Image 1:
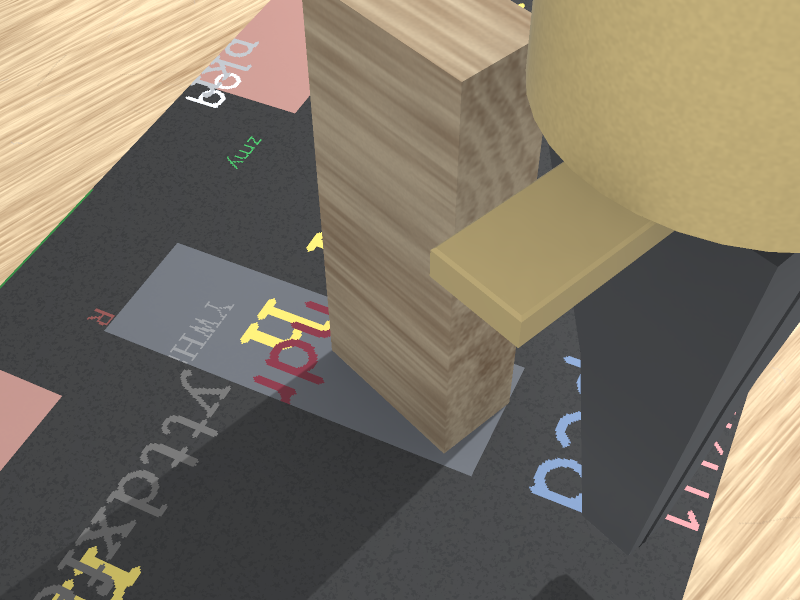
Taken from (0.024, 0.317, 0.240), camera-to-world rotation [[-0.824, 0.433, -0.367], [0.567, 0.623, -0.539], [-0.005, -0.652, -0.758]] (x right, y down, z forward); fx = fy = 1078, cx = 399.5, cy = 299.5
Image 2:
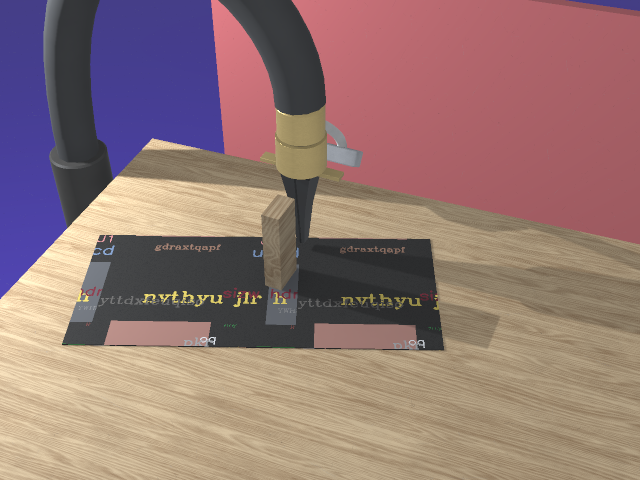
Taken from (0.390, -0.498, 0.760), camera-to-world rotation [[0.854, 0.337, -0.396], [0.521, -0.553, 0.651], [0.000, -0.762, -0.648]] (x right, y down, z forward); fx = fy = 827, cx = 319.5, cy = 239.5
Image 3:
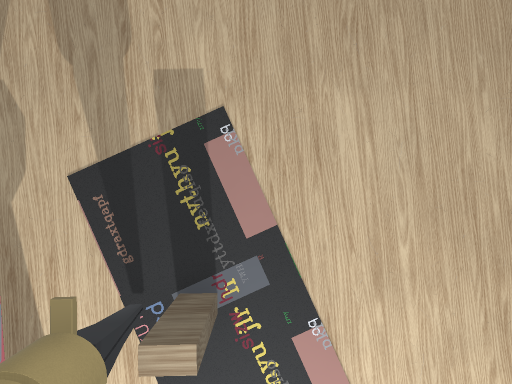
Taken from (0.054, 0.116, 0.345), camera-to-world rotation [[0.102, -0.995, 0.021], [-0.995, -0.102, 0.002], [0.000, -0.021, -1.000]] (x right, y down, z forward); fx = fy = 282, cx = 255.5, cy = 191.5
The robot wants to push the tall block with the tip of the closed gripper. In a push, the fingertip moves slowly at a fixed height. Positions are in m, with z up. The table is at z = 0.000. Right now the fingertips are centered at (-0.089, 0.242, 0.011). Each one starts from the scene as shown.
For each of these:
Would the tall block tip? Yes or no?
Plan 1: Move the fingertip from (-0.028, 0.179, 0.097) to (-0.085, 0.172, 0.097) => Yes
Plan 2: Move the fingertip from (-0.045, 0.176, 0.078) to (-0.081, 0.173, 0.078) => Yes
